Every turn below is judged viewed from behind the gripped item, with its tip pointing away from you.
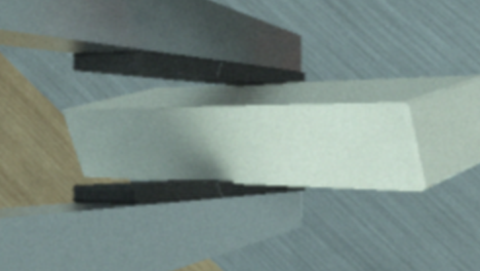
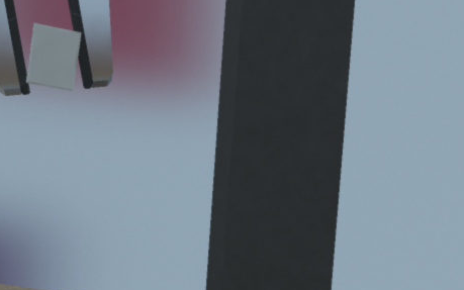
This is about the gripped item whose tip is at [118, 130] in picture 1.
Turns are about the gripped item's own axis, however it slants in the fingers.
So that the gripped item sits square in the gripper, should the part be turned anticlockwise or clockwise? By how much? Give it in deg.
16.7° clockwise
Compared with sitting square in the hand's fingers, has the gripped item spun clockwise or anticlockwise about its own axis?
anticlockwise
